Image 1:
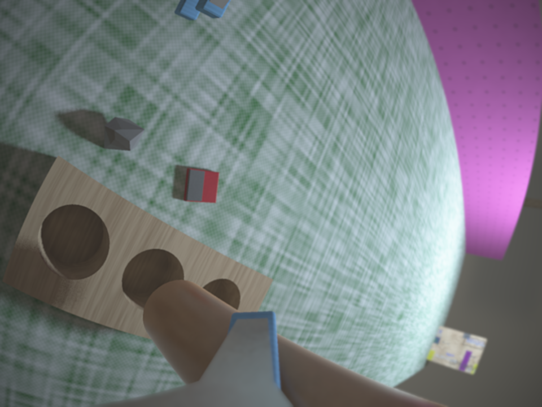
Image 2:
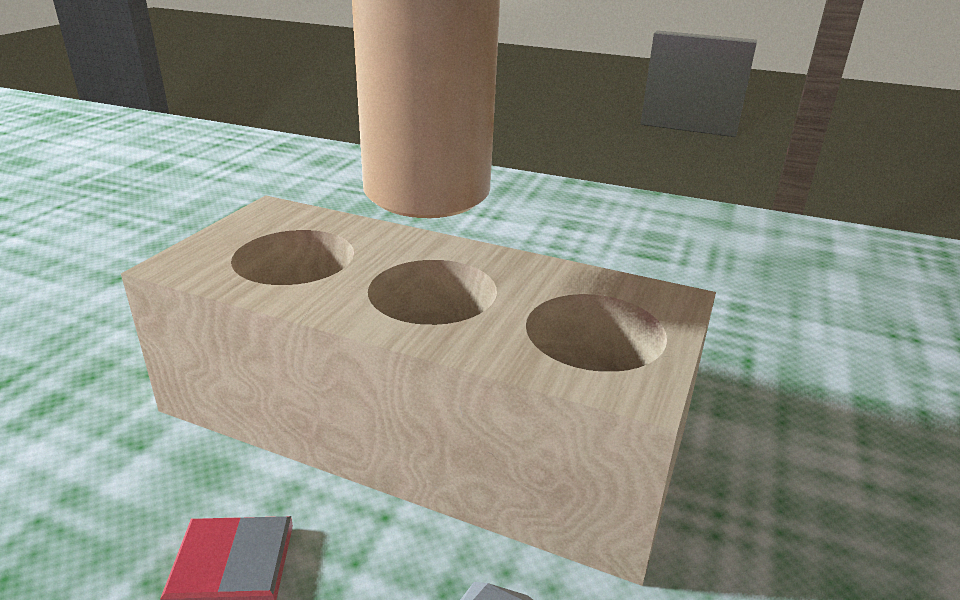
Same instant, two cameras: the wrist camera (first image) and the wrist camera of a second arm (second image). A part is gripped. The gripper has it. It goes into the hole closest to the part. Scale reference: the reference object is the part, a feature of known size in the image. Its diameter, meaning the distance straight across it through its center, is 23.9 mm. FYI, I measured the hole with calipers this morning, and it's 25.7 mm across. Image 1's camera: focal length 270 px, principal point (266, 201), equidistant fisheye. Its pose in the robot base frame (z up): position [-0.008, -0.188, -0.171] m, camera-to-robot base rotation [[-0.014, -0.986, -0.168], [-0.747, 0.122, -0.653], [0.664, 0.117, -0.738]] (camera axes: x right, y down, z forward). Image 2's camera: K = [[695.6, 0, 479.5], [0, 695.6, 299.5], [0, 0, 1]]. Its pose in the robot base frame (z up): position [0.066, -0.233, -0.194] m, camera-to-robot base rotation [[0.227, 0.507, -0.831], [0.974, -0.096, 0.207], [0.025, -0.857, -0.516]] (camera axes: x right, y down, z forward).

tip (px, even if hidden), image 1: (176, 312)
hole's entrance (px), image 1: (154, 281)
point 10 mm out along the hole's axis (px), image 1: (163, 291)
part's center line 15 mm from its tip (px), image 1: (197, 333)
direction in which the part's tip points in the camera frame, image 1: [-0.66, -0.06, 0.75]
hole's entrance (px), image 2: (432, 289)
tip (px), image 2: (427, 192)
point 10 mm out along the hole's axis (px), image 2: (432, 244)
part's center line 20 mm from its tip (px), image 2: (426, 87)
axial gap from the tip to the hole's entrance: 19.2 mm
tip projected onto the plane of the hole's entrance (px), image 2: (428, 280)
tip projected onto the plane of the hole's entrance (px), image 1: (156, 290)
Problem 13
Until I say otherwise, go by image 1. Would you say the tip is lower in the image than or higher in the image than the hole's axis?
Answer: lower
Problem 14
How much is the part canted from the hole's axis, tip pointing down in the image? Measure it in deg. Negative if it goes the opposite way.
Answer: 3.4
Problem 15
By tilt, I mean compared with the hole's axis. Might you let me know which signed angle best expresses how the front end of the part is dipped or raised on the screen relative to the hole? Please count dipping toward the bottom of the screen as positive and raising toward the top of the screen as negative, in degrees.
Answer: +3.4°
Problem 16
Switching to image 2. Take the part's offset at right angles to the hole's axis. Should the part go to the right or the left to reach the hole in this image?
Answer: The right
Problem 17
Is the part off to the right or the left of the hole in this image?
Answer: The left
